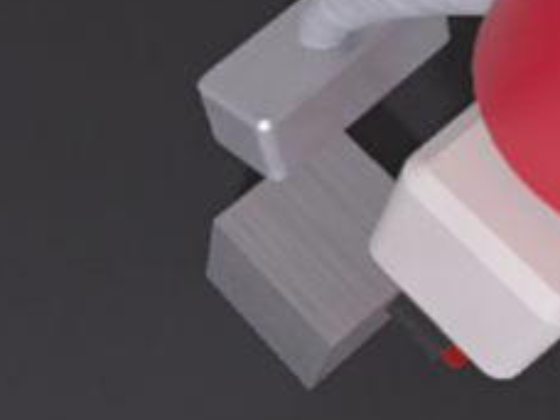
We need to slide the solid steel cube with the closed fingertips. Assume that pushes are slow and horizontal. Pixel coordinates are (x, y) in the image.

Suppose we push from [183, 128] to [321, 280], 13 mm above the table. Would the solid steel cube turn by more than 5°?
No.
